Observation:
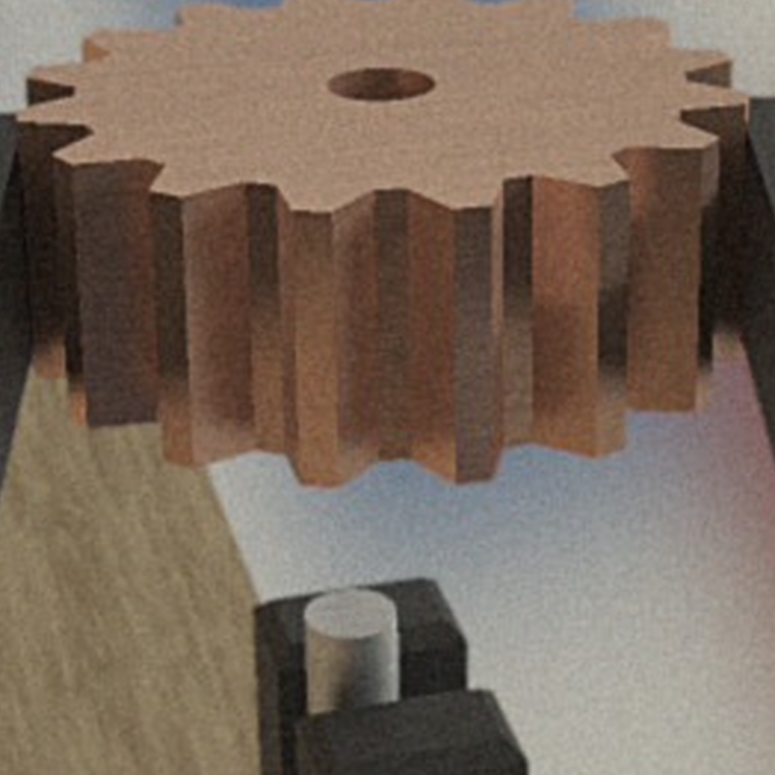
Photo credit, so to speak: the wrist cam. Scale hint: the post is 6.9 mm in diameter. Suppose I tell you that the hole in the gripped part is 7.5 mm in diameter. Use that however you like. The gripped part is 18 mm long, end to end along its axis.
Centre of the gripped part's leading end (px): (385,333)
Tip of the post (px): (350,613)
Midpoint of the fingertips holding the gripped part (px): (383,198)
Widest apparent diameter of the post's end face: 91 px
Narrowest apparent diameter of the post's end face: 49 px
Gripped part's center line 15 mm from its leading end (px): (381,129)
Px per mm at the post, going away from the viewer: 7.1
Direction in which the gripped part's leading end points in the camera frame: [0.02, 0.93, 0.36]
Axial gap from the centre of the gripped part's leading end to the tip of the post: 26.2 mm
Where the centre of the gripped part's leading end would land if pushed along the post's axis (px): (392,653)

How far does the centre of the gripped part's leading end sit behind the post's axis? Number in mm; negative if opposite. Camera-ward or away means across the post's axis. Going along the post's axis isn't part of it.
-5.7

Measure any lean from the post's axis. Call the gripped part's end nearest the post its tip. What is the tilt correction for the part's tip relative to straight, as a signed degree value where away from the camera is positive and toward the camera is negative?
+3°
